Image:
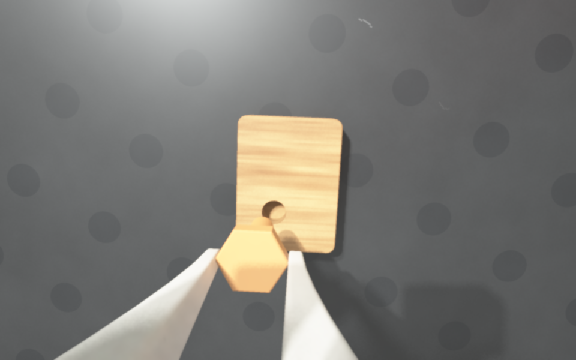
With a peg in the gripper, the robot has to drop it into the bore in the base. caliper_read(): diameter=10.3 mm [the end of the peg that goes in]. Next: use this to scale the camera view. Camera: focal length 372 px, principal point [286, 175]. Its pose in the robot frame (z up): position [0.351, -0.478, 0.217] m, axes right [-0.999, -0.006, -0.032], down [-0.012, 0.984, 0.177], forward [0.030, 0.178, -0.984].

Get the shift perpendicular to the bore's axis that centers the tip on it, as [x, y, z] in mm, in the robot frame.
[-3.4, 0.7, 0.0]

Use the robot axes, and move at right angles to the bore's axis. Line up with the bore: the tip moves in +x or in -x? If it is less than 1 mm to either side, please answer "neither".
-x

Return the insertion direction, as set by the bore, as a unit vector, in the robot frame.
[0.00, 0.00, -1.00]

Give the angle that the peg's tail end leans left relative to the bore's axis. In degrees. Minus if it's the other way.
0

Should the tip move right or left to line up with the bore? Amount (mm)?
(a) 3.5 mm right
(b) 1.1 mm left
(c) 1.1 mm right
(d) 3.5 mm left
a

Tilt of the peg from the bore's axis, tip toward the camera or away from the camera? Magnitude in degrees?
0 degrees

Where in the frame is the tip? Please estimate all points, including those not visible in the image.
[262, 226]

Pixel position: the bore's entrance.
[273, 212]

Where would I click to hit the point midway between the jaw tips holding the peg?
[254, 256]

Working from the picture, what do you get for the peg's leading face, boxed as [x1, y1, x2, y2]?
[254, 219, 270, 234]

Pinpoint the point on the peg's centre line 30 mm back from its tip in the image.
[254, 252]

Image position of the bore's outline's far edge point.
[270, 223]

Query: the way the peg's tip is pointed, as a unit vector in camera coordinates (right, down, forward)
[0.03, -0.18, 0.98]

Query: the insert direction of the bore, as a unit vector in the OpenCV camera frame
[0.03, -0.18, 0.98]

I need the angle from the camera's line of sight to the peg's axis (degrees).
19 degrees

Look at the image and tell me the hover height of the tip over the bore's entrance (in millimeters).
26.0 mm

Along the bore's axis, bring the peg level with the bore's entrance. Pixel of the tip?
[267, 211]
